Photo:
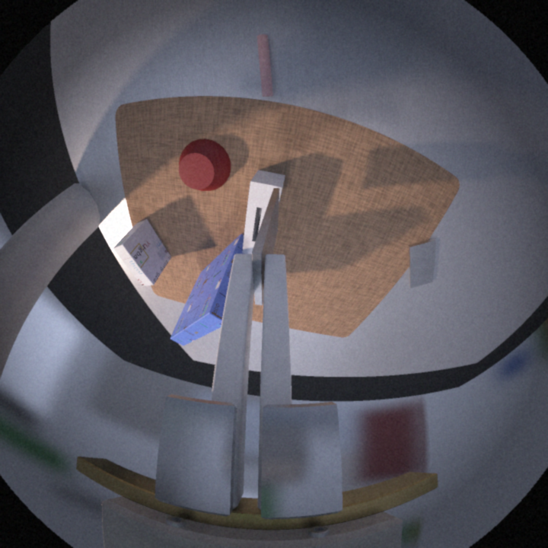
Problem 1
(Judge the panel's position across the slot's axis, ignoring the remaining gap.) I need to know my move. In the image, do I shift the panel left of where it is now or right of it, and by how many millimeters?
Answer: Left of it, 10.2 mm
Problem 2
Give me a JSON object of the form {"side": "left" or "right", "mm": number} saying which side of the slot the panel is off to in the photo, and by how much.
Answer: {"side": "right", "mm": 10.2}
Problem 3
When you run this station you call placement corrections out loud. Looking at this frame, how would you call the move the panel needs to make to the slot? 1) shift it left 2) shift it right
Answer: 1
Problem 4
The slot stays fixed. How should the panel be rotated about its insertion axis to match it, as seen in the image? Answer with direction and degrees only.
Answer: clockwise 9 degrees
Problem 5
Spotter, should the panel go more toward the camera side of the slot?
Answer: No
